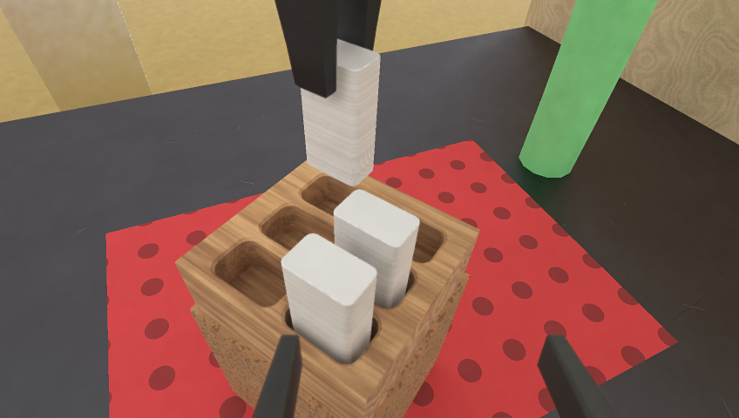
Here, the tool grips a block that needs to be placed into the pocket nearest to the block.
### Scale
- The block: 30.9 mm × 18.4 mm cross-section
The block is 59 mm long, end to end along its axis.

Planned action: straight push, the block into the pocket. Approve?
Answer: Yes. It's lined up and straight, so push it straight in.
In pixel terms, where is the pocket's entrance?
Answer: (337, 196)
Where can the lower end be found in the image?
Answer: (340, 166)
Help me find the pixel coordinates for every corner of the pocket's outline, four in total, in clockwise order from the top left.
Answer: (296, 194), (324, 171), (378, 198), (351, 225)
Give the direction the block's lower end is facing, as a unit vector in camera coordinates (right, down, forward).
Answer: [-0.04, 0.68, 0.73]
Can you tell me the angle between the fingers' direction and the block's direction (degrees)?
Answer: 1 degree
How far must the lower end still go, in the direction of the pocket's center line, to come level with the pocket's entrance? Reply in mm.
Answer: 19.5 mm
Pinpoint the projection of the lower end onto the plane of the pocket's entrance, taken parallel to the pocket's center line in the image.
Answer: (340, 194)
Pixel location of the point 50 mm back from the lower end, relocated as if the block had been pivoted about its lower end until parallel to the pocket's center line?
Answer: (339, 72)
